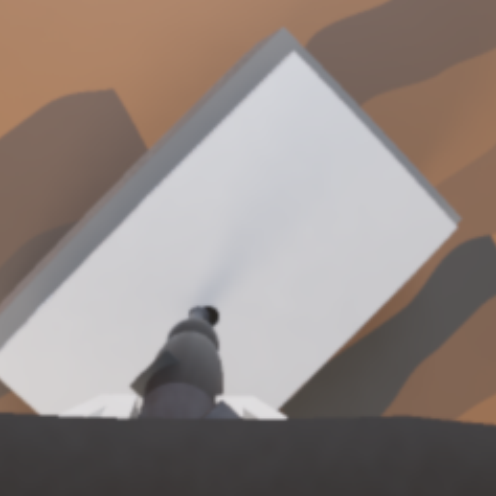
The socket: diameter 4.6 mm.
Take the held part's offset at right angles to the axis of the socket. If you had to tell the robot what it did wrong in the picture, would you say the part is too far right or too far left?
I'd say it's too far left.
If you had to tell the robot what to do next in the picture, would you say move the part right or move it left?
I'd say move it right.
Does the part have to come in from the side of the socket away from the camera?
No
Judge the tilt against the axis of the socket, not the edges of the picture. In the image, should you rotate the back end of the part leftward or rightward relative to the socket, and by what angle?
Rightward, 7°
